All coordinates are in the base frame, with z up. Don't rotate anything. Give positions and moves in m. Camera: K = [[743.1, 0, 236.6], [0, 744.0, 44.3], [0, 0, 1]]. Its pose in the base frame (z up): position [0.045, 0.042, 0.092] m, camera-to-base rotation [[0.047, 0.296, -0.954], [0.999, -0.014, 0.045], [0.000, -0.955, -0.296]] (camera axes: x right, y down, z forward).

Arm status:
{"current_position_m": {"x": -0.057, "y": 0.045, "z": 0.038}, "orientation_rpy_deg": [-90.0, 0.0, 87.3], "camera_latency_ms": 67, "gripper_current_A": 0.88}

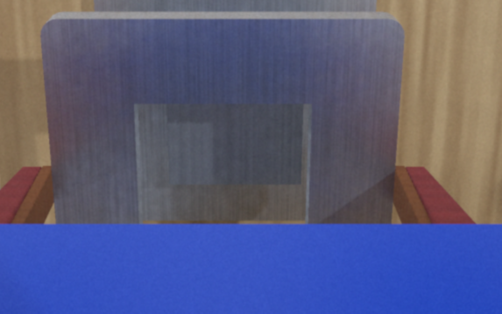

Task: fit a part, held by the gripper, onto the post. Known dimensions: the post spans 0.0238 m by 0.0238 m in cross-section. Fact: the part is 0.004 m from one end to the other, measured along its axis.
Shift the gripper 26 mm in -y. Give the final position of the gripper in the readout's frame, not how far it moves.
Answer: {"x": -0.057, "y": 0.019, "z": 0.038}

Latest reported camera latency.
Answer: 67 ms

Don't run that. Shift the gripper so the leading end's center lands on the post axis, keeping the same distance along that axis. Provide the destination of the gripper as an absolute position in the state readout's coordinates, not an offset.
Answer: {"x": -0.057, "y": 0.047, "z": 0.039}
